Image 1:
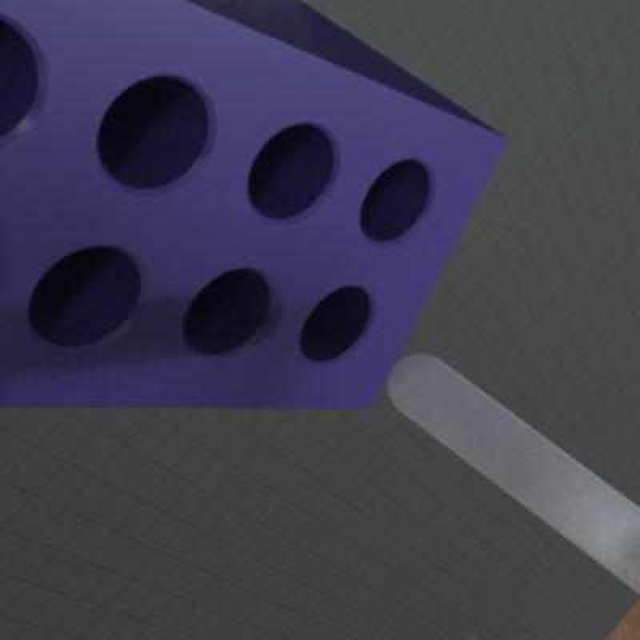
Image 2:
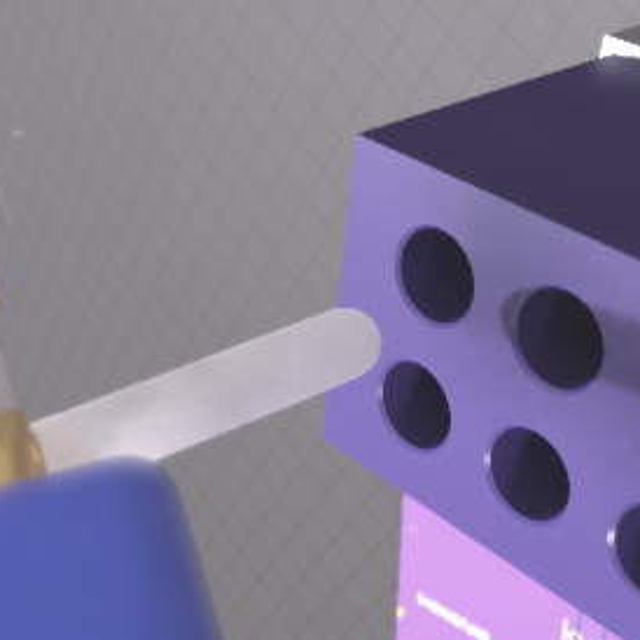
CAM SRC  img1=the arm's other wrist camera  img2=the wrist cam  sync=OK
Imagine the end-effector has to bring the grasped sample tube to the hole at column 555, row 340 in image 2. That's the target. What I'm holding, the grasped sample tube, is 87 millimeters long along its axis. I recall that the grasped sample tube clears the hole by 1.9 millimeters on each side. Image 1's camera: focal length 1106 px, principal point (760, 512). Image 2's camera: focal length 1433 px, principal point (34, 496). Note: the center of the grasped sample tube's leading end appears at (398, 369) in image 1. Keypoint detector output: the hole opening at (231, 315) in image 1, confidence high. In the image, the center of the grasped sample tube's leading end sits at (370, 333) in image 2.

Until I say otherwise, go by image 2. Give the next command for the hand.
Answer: Shift the grasped sample tube 9 mm down in the image and 13 mm closer to the camera. Then guide it straight in.
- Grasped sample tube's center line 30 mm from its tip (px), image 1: (570, 498)
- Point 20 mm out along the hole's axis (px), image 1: (347, 405)
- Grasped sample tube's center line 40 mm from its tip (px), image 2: (93, 443)
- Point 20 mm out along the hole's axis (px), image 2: (429, 394)
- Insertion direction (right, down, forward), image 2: [0.84, -0.34, 0.43]
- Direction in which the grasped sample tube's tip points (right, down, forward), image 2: [0.84, -0.34, 0.43]
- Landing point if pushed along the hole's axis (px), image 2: (453, 300)
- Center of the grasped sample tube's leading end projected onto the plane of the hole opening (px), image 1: (325, 313)

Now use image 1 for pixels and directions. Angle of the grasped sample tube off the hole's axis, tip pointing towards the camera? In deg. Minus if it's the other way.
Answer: 0
